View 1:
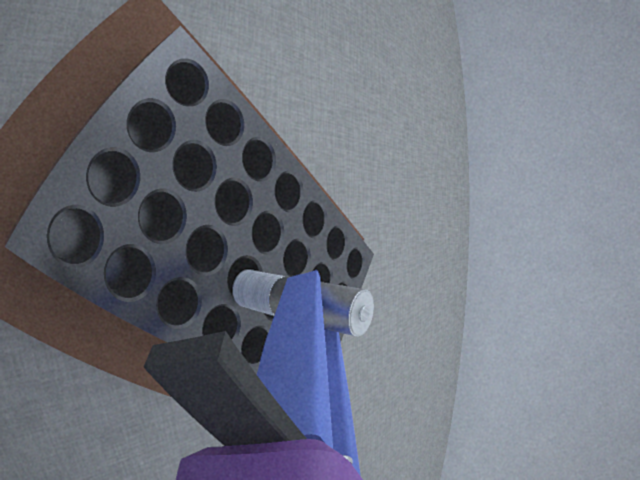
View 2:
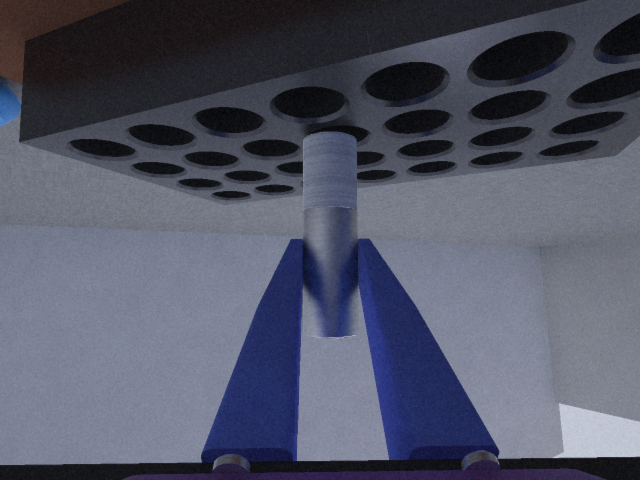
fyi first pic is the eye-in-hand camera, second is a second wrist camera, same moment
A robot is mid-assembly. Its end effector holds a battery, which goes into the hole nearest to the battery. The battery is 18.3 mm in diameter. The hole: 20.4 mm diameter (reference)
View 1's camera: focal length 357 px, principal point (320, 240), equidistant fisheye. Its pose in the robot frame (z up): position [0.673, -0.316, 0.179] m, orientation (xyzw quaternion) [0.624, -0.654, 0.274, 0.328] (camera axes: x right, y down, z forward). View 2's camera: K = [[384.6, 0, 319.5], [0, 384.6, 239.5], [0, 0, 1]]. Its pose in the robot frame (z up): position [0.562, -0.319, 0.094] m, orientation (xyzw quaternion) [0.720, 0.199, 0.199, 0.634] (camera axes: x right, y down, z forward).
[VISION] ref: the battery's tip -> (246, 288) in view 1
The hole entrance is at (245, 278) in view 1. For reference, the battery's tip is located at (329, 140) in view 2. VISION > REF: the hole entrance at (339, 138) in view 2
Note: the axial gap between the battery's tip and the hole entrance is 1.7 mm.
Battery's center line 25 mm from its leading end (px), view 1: (284, 296)
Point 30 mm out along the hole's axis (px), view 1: (289, 287)
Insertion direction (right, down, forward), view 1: [-0.77, -0.05, 0.63]
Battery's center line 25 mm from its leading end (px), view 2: (330, 212)
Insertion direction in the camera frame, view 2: [-0.03, -0.99, 0.12]
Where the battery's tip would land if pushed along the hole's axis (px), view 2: (329, 135)
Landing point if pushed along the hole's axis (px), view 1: (244, 287)
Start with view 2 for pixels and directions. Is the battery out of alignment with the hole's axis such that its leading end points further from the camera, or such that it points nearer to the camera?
Nearer
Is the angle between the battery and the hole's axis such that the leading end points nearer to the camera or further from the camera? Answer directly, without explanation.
Nearer
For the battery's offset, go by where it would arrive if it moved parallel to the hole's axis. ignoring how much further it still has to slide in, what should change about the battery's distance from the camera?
make it farther
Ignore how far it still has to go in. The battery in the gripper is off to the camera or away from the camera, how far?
To the camera, 3.5 mm.
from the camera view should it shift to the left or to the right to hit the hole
to the right
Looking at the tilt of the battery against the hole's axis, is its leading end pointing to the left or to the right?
Right
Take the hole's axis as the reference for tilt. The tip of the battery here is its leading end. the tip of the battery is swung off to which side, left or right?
right
